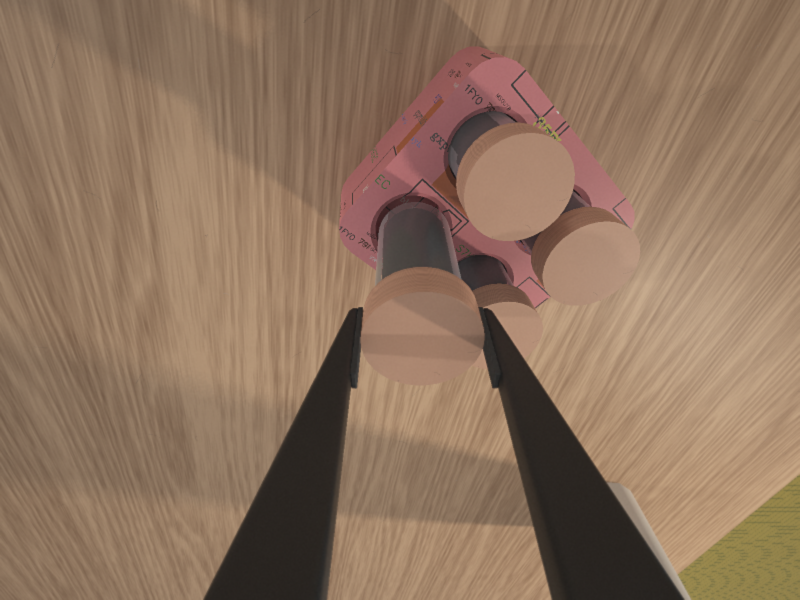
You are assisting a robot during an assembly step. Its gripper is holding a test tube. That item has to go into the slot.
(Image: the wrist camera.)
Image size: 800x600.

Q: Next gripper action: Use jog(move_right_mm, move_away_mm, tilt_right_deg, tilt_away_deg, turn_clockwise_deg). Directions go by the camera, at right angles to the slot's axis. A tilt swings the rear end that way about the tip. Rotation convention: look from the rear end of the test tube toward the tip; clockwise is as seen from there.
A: jog(-0.7, 1.1, 5, 1, 0)

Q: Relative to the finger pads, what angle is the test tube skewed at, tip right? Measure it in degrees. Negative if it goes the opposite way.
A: 0
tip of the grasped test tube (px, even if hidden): (414,234)
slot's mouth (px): (411,231)
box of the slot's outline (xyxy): [375, 197, 447, 263]
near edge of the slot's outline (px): (403,198)
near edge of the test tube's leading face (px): (407,205)
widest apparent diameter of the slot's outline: 72 px
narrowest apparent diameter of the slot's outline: 64 px
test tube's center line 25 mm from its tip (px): (416,268)
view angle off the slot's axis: 27°
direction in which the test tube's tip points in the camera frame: [-0.01, -0.59, 0.81]
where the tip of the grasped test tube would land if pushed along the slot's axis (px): (412,228)
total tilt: 5°
